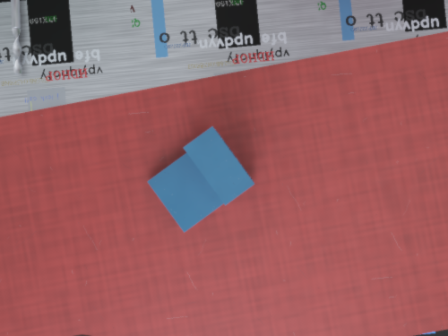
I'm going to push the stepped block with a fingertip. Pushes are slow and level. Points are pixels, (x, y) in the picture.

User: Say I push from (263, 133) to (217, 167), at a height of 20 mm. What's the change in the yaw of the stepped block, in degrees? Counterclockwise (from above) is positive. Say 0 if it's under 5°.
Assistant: 0
